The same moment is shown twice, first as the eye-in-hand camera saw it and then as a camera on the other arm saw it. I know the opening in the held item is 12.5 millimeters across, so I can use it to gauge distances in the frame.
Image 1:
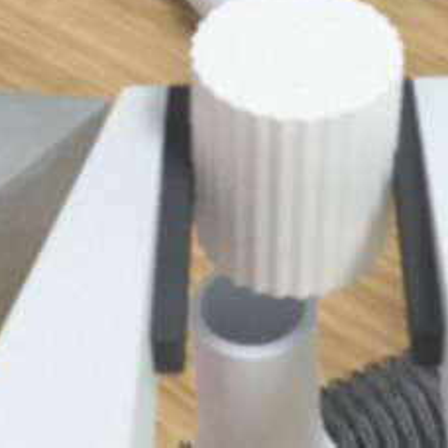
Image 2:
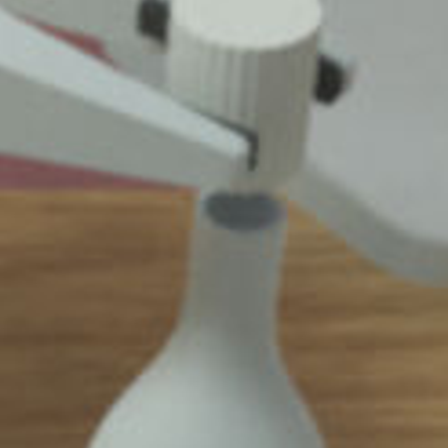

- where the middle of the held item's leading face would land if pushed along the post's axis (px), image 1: (294, 303)
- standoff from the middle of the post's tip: 10.3 mm
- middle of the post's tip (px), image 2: (241, 208)
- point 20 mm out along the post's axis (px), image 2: (258, 69)
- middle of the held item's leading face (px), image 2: (233, 152)
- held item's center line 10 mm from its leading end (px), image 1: (294, 138)
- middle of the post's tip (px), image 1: (253, 304)
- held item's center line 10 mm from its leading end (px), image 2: (240, 81)
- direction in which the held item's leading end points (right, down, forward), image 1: [-0.02, 0.84, 0.55]

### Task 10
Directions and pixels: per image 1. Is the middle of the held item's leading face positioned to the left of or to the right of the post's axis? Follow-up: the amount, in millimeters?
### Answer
3.8 mm right

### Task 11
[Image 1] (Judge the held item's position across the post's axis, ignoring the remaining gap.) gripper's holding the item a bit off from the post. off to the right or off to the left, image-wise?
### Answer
to the right
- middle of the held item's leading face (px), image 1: (291, 223)

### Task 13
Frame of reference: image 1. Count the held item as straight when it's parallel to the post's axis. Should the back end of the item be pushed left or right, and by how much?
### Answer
Left, 2°

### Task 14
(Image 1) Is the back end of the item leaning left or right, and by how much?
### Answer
Right, 2°
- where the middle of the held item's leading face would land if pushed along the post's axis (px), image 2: (225, 221)
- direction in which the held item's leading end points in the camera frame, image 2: [-0.01, 0.75, 0.66]
